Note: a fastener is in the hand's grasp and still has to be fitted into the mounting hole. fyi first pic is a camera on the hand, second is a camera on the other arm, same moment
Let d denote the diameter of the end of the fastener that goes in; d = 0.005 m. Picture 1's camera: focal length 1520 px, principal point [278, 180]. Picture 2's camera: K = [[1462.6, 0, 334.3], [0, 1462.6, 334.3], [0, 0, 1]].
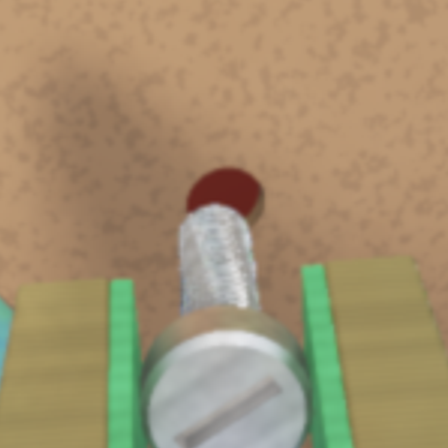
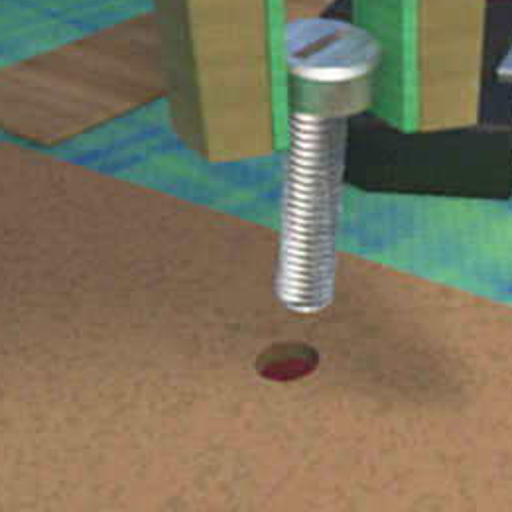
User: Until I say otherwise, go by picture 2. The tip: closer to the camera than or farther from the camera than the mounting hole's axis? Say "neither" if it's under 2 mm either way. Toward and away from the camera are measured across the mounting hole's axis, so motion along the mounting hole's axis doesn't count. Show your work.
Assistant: Picture 2: tip at [304, 296], mounting hole at [286, 361]
Picture 1: tip at [214, 237], mounting hole at [225, 203]
Let g be the gap along the axis, d the offset away from picture 2's camera, and s the offset to the right in picture 2
s ≈ 2.3 mm
In picture 2 it looks 5.4 mm out along the axis: 0.8 g + 0.61 d - 0.01 s = 5.4
In picture 1 it looks -1.6 mm across the axis (right is positive): -0.54 d - 0.84 s = -1.6
Solving: g = 7.2 mm, d = -0.6 mm
Final answer: neither
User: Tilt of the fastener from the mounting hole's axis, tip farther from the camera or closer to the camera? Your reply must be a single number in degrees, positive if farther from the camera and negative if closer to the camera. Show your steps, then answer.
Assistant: If it were straight, the fastener would be seen about 55° from end-on
It's seen about 54° from end-on
Its back end leans 55 - 54 = 1° closer to the camera, so its tip points farther from the camera
Final answer: 1
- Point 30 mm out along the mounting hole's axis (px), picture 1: [320, 436]
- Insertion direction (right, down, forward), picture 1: [-0.21, -0.42, 0.88]
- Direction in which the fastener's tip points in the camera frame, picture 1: [-0.07, -0.36, 0.93]
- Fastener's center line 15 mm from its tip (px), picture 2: [315, 146]
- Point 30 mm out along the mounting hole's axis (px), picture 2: [246, 56]
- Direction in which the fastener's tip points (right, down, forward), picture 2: [-0.07, 0.79, 0.61]
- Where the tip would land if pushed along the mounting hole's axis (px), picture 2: [312, 362]
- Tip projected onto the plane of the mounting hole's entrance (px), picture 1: [197, 192]
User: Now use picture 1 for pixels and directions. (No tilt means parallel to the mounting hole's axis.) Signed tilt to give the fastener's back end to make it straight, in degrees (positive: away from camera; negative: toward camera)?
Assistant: +6°
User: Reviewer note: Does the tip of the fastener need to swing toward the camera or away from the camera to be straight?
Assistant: The tip needs to swing 6° toward the camera.
